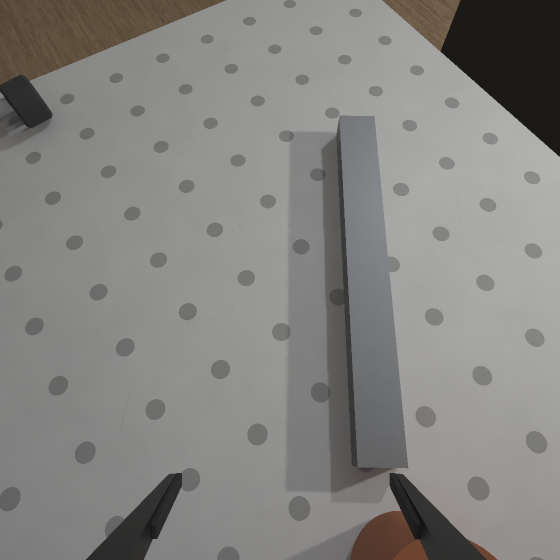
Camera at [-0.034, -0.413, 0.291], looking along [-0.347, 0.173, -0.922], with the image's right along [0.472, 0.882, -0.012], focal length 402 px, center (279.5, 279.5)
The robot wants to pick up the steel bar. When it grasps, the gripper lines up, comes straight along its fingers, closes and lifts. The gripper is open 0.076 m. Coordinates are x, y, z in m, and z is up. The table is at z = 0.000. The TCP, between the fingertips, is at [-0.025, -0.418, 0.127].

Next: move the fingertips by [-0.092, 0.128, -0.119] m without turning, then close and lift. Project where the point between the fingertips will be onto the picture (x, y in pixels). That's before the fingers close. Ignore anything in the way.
[374, 265]

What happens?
It's held firmly, and lifts cleanly.

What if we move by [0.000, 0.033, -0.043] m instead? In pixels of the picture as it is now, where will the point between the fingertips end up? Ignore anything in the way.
[346, 436]

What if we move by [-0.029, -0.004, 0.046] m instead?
[225, 398]
